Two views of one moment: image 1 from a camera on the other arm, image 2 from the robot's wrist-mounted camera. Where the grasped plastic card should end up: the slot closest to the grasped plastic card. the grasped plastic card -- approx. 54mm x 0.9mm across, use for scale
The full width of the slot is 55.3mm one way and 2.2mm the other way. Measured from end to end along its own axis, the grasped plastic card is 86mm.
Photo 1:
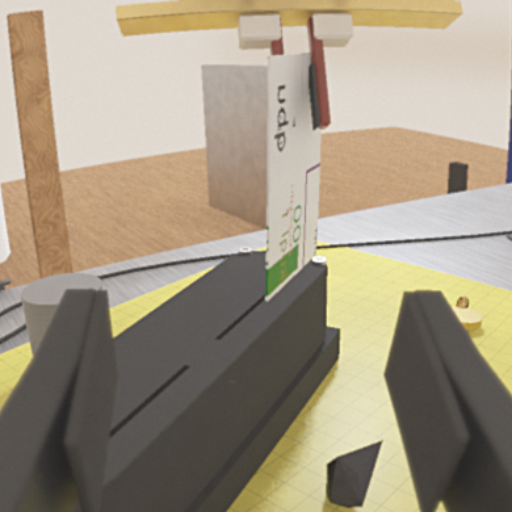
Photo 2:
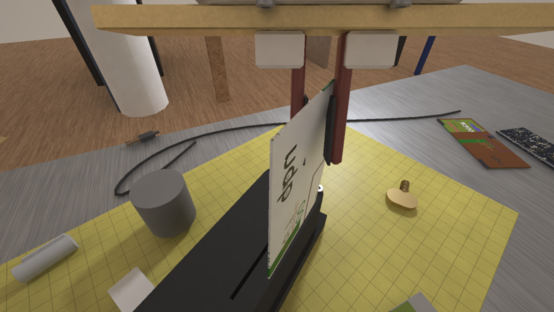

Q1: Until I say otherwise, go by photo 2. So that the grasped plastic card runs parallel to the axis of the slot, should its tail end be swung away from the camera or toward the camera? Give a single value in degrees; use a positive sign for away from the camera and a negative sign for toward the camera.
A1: 1.3

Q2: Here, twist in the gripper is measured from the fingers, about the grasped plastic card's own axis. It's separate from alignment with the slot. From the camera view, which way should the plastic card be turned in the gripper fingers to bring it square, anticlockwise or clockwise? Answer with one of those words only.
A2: anticlockwise

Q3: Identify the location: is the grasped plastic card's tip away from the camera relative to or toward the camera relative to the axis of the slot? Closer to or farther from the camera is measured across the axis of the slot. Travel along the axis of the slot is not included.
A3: away

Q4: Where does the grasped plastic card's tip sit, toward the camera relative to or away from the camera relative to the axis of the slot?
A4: away

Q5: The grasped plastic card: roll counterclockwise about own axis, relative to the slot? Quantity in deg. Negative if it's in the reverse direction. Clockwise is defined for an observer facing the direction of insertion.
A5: 0.9

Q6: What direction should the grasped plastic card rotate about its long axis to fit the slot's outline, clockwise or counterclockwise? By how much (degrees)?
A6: clockwise, 0.9 degrees
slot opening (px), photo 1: (250,310)
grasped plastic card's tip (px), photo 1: (293,275)
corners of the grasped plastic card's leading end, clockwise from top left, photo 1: (266,299), (313,255), (315,255), (269,300)
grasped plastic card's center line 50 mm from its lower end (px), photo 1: (296,150)
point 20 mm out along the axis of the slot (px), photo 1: (248,262)
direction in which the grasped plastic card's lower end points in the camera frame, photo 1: [0.02, 0.89, 0.46]
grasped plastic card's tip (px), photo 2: (294,234)
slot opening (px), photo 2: (262,253)
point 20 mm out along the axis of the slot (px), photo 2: (261,234)
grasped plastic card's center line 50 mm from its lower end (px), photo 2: (305,173)
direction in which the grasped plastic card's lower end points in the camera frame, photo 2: [-0.03, 0.73, 0.68]
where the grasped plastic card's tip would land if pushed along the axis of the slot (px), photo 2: (293,244)
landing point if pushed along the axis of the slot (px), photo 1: (293,301)

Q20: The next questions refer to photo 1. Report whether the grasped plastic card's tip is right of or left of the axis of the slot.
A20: right

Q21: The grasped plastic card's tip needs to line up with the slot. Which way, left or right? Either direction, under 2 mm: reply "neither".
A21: left
